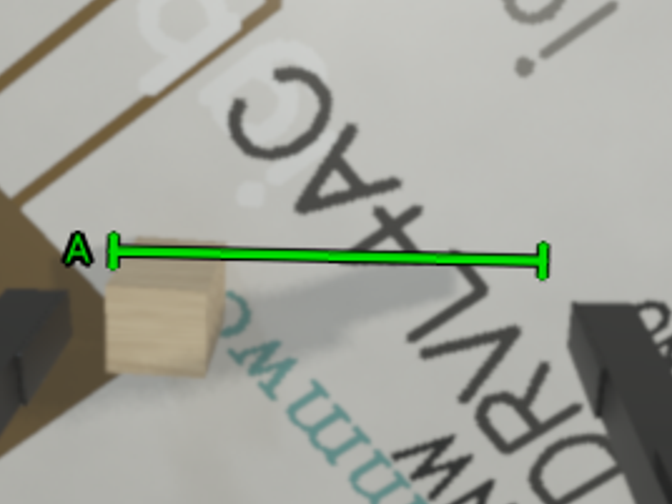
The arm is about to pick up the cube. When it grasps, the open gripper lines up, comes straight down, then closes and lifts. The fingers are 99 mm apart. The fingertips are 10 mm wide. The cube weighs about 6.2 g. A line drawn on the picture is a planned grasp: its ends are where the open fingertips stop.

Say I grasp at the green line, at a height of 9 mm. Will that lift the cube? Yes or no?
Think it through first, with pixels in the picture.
Open fingertips: [113, 251] and [542, 261]
Way in: clear.
The fingers overlap it by 12 mm from their tips.
They only catch its edge, so the first finger pushes it aside.
Answer: No
